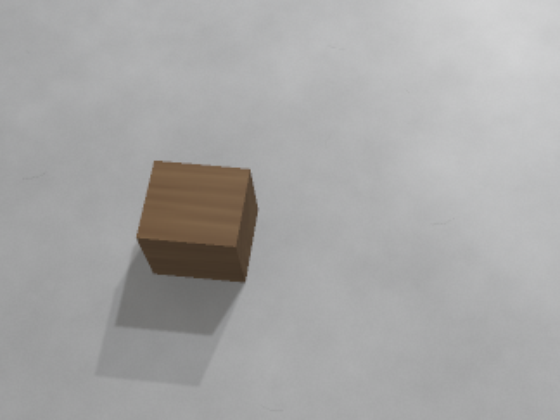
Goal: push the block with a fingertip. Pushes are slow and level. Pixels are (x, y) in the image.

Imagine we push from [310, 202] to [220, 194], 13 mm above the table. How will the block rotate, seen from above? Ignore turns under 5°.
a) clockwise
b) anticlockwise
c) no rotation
b
